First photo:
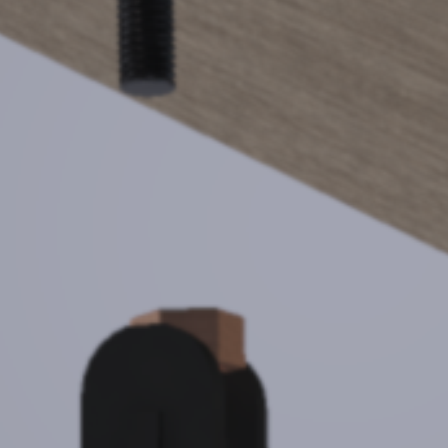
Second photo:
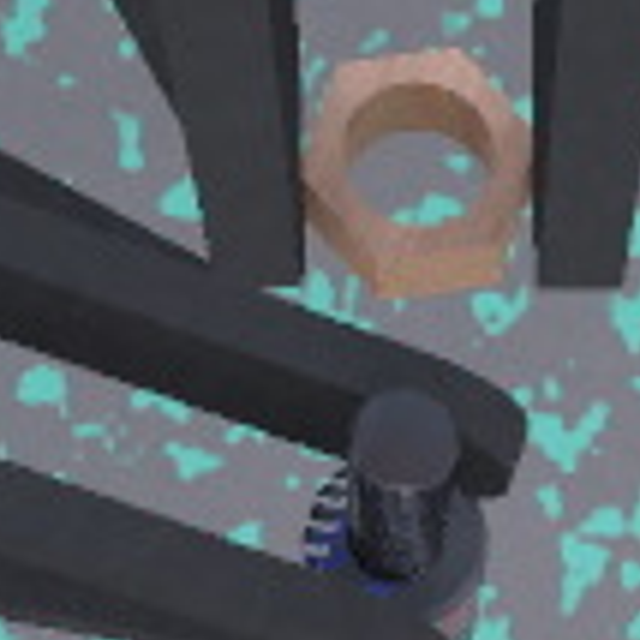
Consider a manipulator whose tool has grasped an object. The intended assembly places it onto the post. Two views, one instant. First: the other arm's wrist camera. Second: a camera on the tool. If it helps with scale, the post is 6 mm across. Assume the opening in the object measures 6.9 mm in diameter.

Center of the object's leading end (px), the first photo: x=187, y=316
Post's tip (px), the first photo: x=147, y=89
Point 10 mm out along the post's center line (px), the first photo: x=149, y=185
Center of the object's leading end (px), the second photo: x=419, y=199
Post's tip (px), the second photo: x=404, y=440
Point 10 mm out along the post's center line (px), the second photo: x=410, y=373
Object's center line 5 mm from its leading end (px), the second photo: x=418, y=154
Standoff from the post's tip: 2.33 cm
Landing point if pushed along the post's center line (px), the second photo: x=404, y=376
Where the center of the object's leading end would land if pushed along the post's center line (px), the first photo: x=181, y=85

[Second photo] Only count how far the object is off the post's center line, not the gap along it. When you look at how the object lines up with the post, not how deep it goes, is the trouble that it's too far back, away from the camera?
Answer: Yes

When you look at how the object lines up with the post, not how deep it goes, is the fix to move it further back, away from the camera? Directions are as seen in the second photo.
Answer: No

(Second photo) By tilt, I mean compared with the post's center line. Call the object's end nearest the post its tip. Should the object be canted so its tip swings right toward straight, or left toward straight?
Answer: Left
